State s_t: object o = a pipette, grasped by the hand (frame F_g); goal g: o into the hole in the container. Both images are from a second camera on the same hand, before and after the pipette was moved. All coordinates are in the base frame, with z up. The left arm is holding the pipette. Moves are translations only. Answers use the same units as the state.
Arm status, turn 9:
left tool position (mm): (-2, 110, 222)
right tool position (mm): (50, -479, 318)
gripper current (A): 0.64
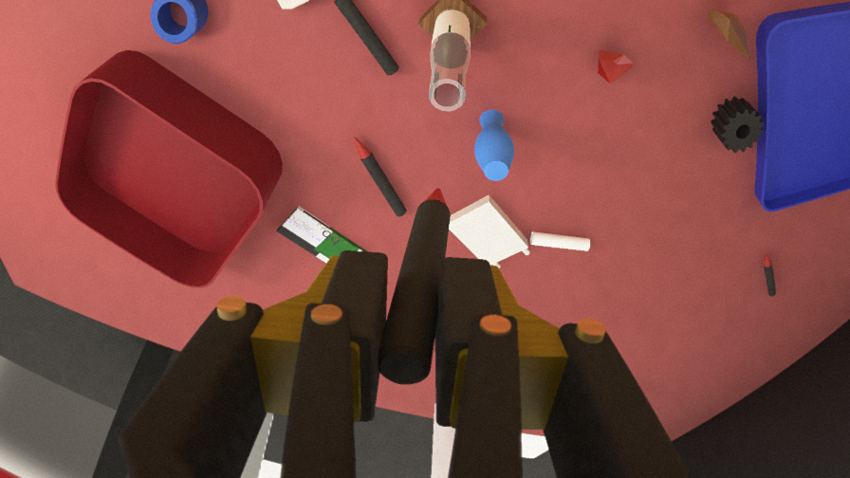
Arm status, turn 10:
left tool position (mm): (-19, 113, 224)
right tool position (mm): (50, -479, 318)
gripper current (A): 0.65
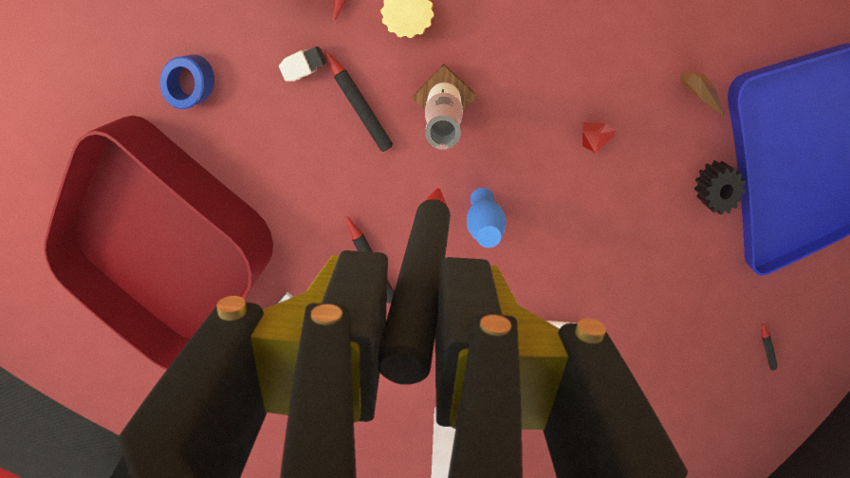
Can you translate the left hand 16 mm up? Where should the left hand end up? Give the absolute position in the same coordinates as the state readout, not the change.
(-19, 113, 240)
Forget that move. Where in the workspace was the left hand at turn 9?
(-2, 110, 222)
